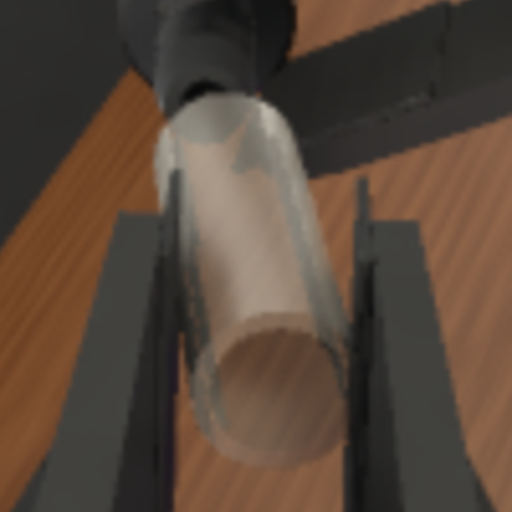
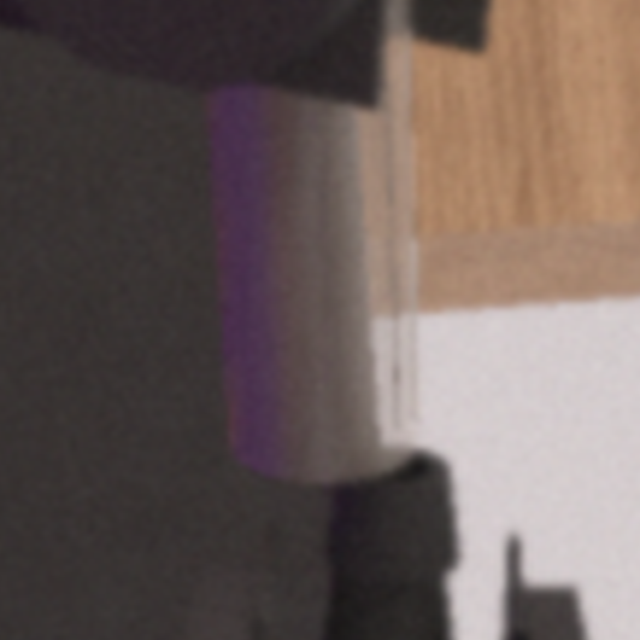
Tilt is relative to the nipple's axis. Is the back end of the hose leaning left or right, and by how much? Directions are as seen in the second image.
Left, 4°

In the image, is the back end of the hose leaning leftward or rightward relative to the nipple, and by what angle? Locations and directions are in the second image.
Leftward, 4°

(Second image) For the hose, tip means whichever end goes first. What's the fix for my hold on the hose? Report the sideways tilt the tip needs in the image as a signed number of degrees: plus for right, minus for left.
-4°

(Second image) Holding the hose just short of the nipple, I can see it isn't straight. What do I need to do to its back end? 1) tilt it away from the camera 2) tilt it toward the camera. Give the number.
1

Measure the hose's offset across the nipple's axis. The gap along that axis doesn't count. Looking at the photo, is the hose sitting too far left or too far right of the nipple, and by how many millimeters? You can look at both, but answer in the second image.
Too far left, 3.7 mm
